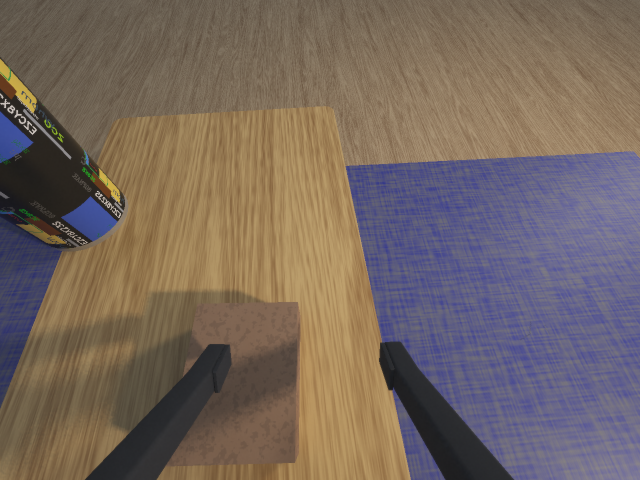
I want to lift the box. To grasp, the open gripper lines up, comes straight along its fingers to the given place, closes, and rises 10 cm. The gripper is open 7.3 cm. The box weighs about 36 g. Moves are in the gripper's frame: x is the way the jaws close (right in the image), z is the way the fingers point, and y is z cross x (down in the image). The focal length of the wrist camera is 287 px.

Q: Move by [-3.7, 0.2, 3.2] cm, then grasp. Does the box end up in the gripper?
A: Yes.
